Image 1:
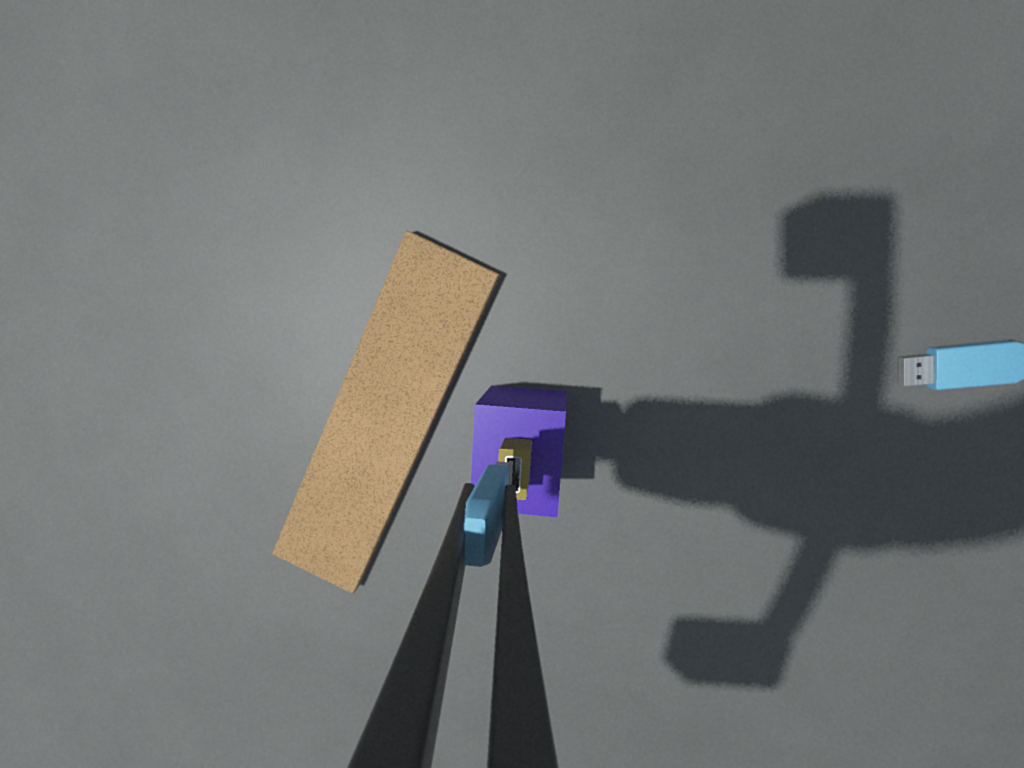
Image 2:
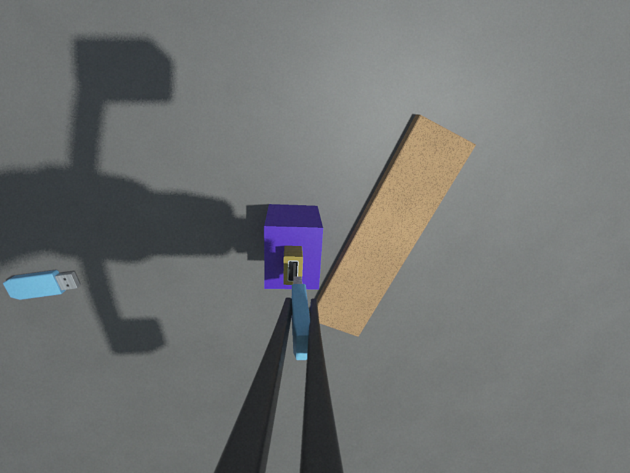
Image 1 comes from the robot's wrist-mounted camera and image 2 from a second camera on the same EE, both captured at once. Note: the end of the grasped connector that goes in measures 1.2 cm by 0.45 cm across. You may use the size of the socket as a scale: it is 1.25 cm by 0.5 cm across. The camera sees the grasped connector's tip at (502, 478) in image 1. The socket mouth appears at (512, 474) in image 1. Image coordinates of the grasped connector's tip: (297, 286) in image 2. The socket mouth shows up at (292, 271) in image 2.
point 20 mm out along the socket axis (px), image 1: (506, 494)
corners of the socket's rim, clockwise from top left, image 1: (506, 457), (520, 458), (518, 491), (504, 490)
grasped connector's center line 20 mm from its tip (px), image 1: (492, 500)
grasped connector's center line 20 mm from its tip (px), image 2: (299, 307)
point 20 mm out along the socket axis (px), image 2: (293, 289)
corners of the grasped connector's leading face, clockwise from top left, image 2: (293, 276), (301, 276), (301, 295), (293, 295)
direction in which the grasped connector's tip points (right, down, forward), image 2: [-0.10, -0.38, 0.92]
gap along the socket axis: 1.23 cm
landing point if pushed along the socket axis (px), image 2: (296, 275)
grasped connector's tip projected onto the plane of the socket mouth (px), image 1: (506, 467)
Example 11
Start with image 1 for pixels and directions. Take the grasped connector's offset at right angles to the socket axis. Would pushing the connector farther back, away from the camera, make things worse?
No
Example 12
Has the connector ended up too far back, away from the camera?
No
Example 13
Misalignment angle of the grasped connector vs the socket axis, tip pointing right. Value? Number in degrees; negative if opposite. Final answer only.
2
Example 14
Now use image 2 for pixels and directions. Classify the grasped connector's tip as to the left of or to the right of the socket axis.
right
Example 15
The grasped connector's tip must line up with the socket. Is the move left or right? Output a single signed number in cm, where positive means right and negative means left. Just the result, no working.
-0.22
